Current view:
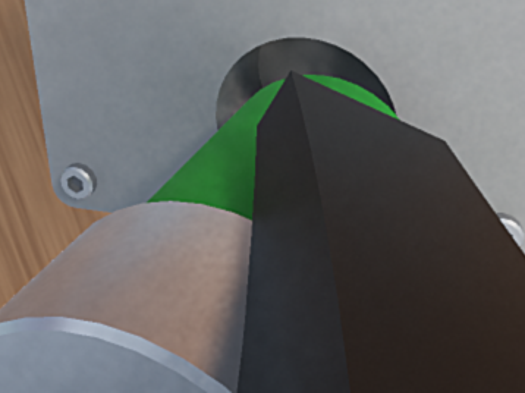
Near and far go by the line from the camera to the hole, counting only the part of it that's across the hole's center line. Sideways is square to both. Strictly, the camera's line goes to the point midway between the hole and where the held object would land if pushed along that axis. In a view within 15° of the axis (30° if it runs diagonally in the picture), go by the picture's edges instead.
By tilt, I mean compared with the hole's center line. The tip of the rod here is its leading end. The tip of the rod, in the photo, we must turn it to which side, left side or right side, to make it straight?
left

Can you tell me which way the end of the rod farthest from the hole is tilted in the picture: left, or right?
Left

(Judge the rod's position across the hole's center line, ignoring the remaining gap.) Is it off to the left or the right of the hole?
right

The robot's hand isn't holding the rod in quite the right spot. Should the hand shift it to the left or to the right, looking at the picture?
It should shift it to the left.

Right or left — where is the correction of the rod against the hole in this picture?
Left
